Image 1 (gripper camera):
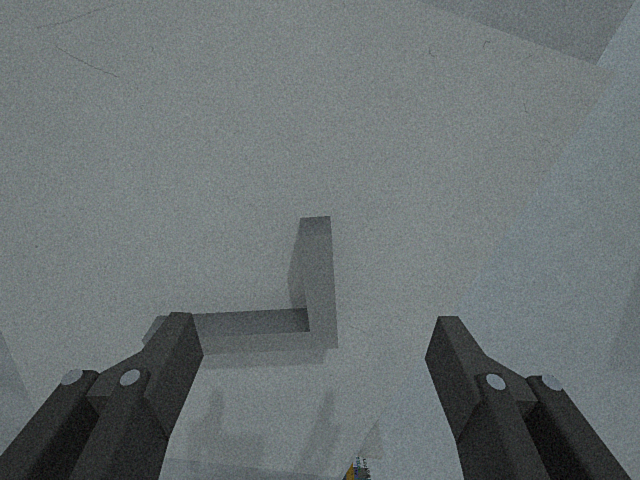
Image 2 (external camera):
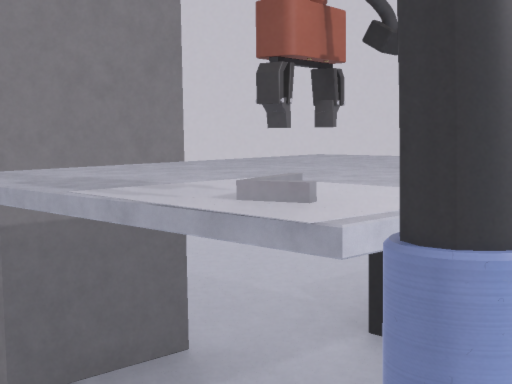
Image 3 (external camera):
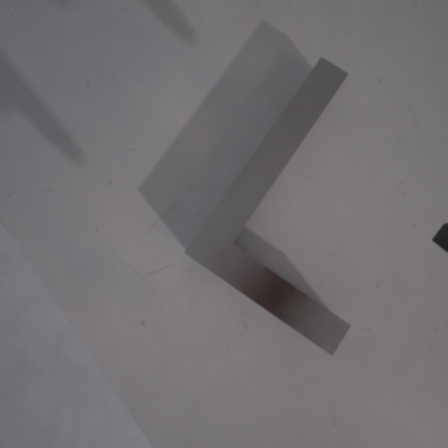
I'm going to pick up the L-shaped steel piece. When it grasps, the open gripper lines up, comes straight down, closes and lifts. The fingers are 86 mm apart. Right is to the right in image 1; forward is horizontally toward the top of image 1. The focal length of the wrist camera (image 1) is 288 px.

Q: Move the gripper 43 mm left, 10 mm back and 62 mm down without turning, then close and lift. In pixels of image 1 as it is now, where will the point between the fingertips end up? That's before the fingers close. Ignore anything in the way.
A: (242, 261)

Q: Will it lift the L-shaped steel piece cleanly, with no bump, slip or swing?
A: No

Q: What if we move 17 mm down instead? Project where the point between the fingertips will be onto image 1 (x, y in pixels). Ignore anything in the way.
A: (315, 304)

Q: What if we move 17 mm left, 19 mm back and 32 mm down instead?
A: (282, 312)

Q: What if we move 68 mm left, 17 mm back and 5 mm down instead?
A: (151, 355)

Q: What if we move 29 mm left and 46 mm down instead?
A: (259, 264)

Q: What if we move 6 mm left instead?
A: (299, 337)

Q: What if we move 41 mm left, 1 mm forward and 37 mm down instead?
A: (230, 274)

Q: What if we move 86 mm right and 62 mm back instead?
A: (494, 425)

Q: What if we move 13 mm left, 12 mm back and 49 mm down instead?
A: (292, 279)
